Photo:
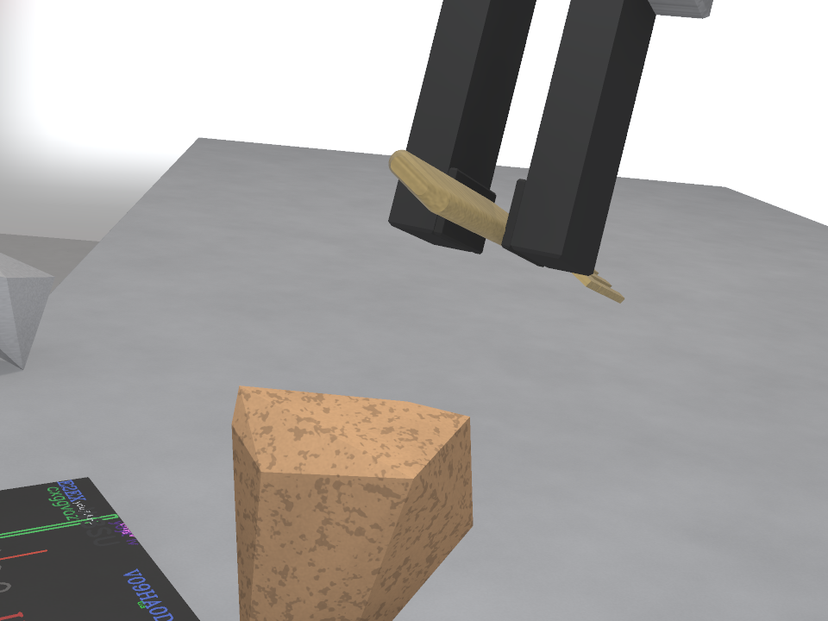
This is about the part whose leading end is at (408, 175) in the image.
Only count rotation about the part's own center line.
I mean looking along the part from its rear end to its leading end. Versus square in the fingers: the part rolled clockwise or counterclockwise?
counterclockwise

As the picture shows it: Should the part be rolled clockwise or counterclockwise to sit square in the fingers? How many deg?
counterclockwise, 31 deg

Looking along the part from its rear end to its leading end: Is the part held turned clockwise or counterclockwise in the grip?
counterclockwise
